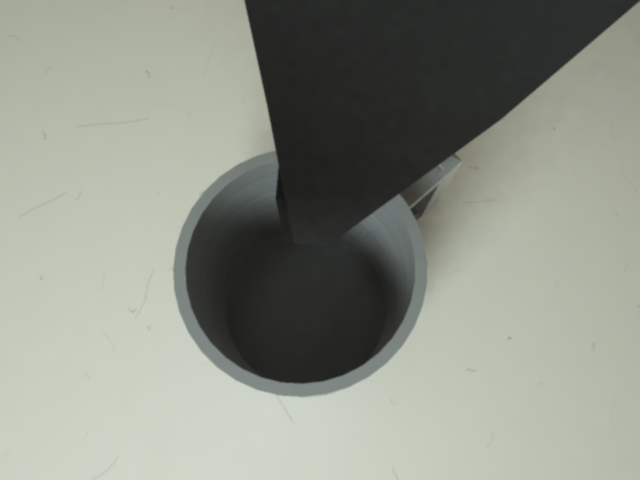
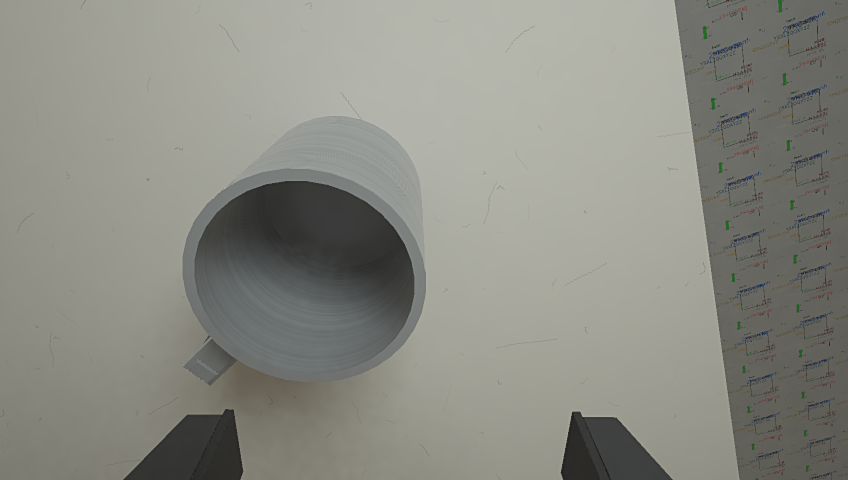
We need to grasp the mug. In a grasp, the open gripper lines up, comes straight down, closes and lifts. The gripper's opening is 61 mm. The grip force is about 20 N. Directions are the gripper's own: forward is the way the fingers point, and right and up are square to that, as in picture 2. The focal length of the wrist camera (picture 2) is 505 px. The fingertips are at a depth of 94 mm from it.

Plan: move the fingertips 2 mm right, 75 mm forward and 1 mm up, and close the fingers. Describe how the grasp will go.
It's held firmly, and lifts cleanly.
